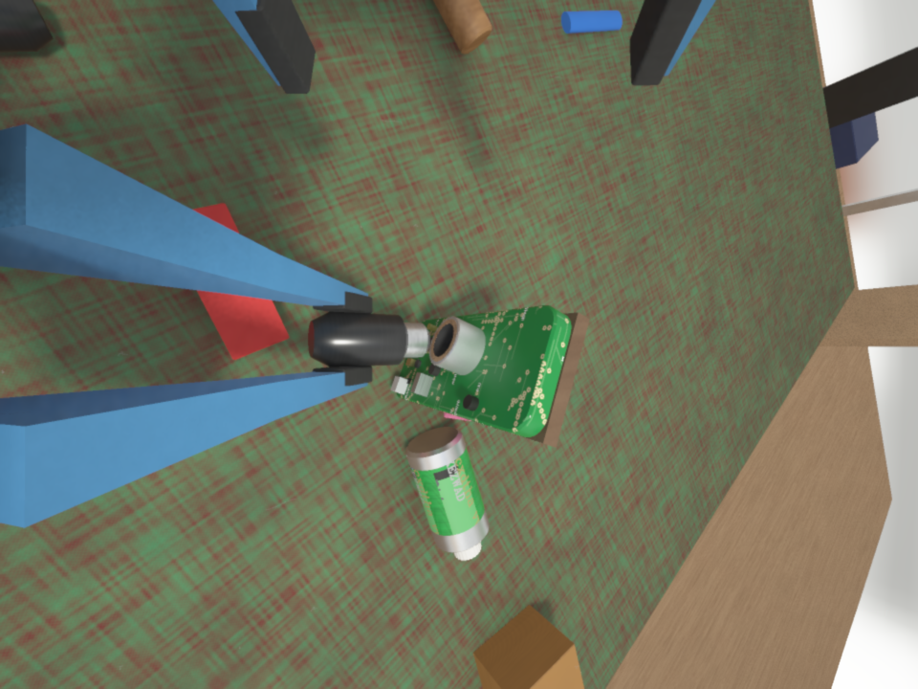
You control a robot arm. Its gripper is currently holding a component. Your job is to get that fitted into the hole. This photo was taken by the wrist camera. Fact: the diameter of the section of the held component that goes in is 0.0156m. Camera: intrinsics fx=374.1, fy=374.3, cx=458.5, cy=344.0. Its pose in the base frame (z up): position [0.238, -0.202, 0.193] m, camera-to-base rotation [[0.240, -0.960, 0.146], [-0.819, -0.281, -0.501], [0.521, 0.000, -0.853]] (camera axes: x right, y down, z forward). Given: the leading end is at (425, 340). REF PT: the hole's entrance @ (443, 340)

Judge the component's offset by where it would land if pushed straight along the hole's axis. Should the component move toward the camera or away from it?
toward
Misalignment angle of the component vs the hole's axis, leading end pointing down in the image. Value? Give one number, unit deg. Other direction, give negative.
-20.5
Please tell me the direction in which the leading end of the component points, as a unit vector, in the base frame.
[0.28, -0.96, 0.01]
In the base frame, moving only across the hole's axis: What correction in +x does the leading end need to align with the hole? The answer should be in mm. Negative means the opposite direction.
2.1
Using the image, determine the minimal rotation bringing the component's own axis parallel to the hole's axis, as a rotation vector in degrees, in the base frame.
[1, 0, -21]
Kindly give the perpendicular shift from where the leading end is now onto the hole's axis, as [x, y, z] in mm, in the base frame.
[2.1, -0.2, 6.7]
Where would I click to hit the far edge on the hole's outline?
(436, 337)
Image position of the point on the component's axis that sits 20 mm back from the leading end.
(383, 339)
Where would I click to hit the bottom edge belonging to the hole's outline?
(436, 356)
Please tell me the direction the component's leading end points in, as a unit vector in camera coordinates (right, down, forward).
[0.86, 0.00, 0.51]
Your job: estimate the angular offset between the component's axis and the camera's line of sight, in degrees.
64.3
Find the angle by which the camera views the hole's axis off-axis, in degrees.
63.3
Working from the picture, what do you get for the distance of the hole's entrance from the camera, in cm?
17.1 cm
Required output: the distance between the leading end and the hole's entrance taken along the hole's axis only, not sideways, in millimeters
5.6
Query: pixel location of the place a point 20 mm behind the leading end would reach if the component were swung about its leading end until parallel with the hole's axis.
(386, 323)
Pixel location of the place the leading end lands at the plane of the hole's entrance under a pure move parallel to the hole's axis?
(435, 344)
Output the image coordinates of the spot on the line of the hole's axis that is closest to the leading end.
(433, 335)
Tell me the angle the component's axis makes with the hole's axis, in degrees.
20.8
